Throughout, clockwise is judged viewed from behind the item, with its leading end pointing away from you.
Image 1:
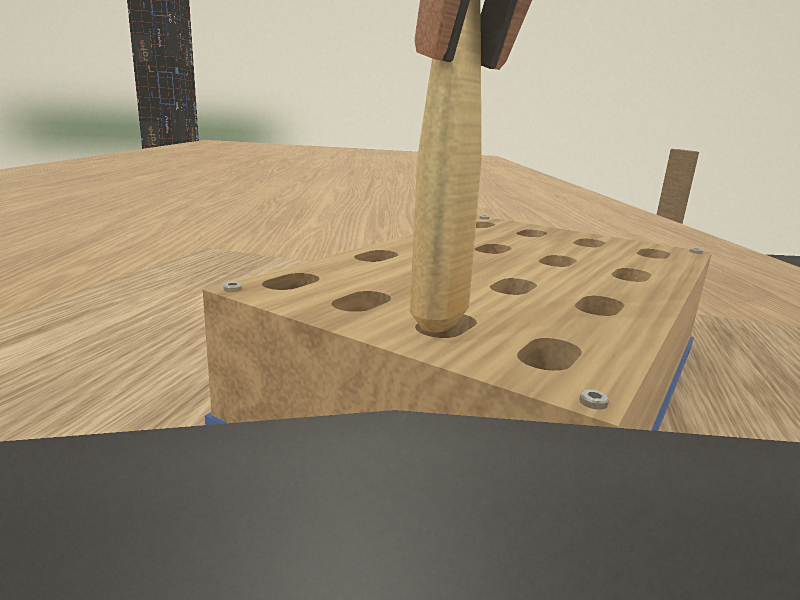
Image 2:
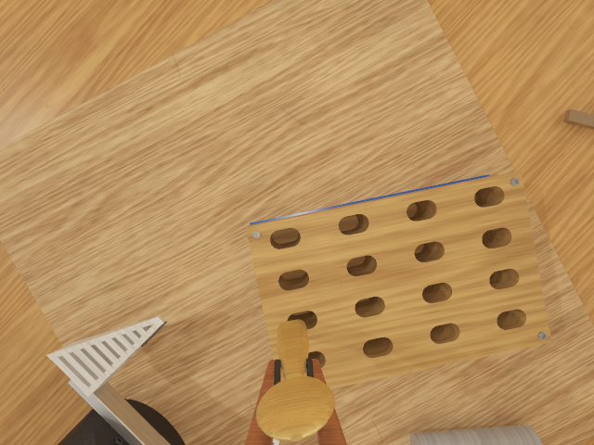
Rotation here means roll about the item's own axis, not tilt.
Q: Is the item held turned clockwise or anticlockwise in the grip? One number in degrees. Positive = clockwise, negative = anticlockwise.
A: -9
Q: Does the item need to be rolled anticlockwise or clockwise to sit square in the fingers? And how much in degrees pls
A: clockwise, 9 degrees
